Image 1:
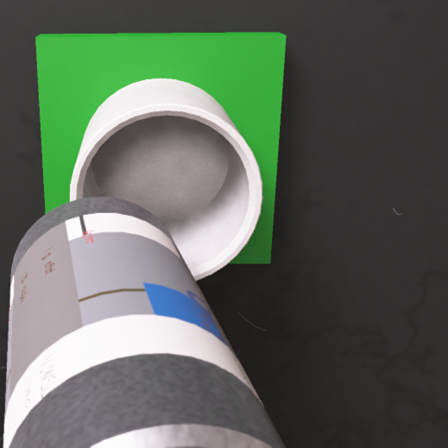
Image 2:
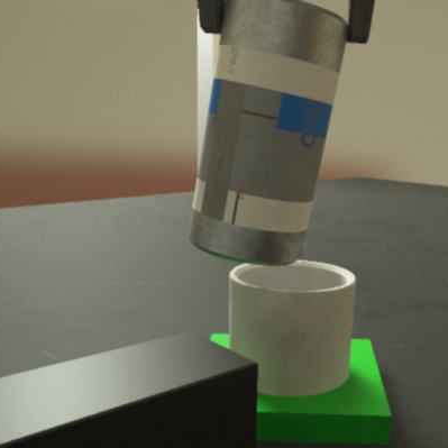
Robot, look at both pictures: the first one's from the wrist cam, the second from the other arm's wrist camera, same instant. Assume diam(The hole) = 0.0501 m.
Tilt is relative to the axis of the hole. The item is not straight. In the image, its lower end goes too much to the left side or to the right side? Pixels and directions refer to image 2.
left
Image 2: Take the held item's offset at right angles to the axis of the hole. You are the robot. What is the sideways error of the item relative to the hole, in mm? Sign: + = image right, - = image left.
-21.5 mm
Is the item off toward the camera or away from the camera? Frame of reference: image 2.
toward the camera
